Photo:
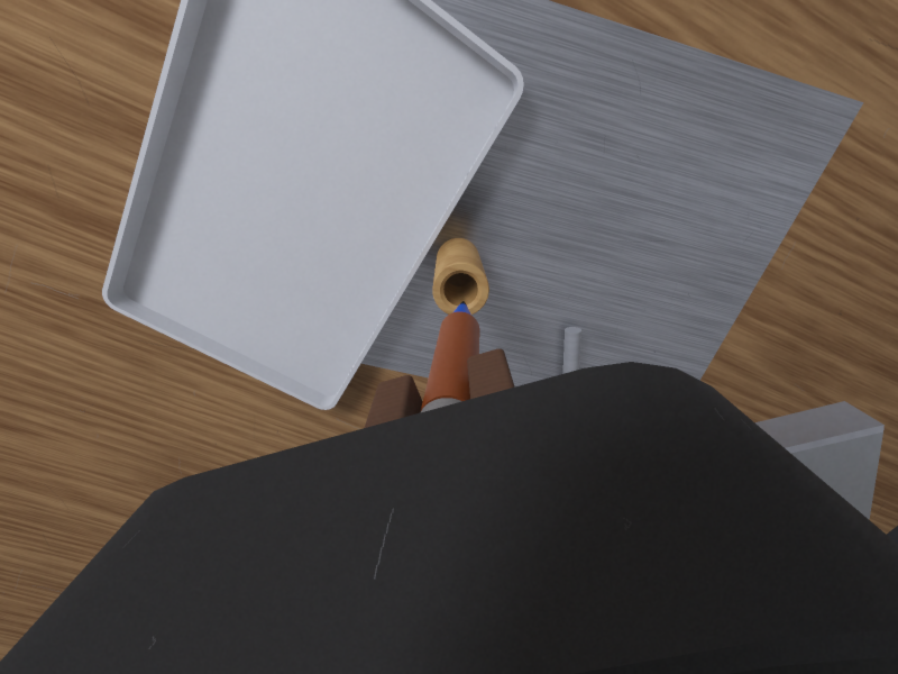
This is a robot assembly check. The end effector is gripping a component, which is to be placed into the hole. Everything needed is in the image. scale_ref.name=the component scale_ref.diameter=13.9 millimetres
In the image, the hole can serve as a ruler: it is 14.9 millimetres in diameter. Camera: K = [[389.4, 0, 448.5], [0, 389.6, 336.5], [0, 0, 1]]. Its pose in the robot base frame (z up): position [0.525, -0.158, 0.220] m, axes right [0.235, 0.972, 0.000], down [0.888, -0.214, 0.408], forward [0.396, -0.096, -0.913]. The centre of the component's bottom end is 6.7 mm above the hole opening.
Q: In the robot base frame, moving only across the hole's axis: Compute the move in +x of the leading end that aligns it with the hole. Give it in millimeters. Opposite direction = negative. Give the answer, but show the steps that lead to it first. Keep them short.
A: Move right ≈ -0.6 mm, along [0.13, 0.99, 0.00]
Move away from the camera ≈ -3.1 mm, along [0.99, -0.13, 0.00]
x: -0.6 × 0.13 + -3.1 × 0.99 = -3.1 mm
Final answer: -3.1

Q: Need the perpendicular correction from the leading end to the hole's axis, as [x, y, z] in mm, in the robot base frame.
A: [-3.1, -0.2, 0.0]

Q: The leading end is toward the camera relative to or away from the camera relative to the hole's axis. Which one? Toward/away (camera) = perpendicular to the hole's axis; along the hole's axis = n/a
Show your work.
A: Leading end at [463, 302], hole at [460, 290]
Gap along the axis ≈ 6.7 mm
Pushed straight in, it lands at [462, 297]
Its miss has a component of 6.8 px away from the camera
Scale that way ≈ 2.22 px/mm
Offset = 6.8 / 2.22 = 3.1 mm
Final answer: away

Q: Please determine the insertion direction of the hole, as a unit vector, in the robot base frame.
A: [0.00, 0.00, -1.00]

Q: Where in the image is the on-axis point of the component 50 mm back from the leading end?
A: [456, 360]

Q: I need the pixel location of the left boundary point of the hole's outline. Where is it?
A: [443, 292]

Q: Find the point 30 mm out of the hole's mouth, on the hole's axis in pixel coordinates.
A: [463, 315]

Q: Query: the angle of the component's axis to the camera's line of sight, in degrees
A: 21°

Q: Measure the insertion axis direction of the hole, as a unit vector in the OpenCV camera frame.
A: [0.00, -0.41, 0.91]

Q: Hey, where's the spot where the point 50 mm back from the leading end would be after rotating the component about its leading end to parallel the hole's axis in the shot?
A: [469, 357]
